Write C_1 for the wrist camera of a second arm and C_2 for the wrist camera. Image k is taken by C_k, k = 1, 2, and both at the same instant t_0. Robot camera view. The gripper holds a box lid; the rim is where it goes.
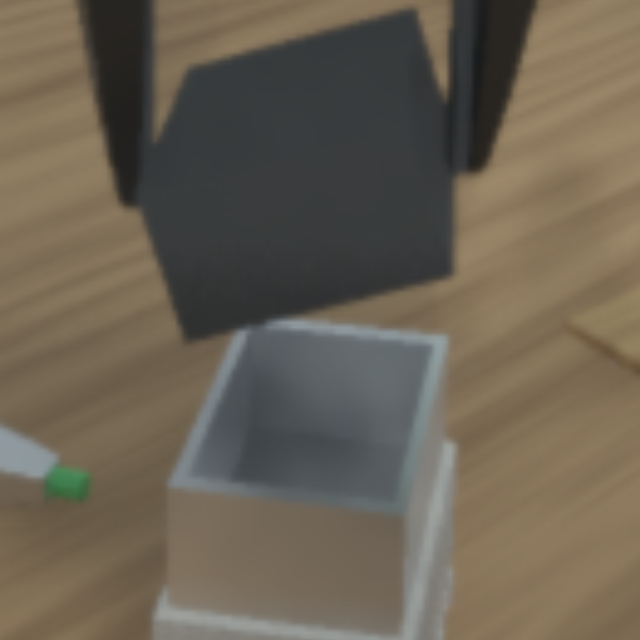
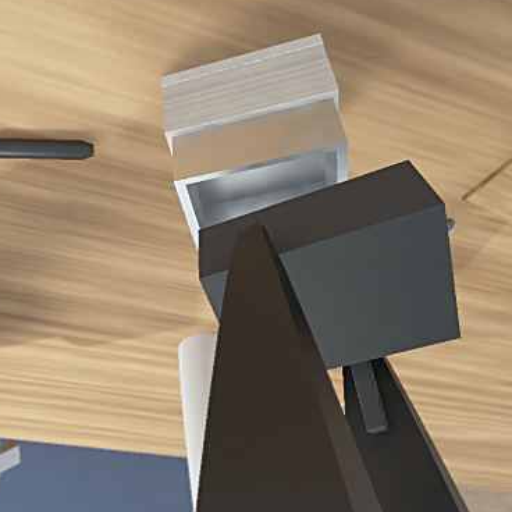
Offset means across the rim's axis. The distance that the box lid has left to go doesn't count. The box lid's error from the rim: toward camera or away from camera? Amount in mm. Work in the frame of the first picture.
Away from camera, 9 mm.
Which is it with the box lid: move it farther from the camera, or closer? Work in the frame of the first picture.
Move it closer to the camera, 9 mm.
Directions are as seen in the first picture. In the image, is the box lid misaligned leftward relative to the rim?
No
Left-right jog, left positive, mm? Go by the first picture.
1 mm
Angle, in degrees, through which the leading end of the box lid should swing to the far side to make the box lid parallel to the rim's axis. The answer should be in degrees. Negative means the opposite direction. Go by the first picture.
5
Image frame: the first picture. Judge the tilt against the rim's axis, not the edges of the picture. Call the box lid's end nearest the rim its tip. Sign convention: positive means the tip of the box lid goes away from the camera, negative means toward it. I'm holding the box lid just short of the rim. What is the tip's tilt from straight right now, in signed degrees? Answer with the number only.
-5
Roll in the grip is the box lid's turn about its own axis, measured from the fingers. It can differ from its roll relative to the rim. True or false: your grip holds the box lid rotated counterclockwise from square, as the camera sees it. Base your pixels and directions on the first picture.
False
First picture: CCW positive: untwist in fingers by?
+20°
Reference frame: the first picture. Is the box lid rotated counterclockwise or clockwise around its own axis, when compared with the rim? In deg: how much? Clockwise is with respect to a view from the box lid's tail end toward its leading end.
7° counterclockwise
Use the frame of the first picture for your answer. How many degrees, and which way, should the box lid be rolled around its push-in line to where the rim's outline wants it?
7° clockwise.
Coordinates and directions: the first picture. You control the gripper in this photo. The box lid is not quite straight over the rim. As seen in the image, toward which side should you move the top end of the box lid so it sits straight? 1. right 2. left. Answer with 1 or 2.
1
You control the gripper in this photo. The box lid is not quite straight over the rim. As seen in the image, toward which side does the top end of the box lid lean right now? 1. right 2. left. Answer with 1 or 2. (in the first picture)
2
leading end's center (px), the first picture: [331, 232]
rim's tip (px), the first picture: [317, 406]
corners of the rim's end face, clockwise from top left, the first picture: [243, 314], [448, 336], [406, 515], [167, 486]
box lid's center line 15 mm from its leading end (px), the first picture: [298, 130]
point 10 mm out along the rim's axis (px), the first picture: [319, 339]
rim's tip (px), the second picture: [264, 204]
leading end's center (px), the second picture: [314, 256]
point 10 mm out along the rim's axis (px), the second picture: [269, 232]
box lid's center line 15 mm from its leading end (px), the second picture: [327, 293]
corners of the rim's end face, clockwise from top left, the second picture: [173, 181], [347, 142], [347, 224], [198, 253]
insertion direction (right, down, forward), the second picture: [-0.01, -0.81, 0.58]
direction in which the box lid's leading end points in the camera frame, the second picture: [0.06, -0.59, 0.80]
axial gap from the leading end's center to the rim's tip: 21 mm
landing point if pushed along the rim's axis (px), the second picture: [300, 196]
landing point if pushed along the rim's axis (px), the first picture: [328, 369]
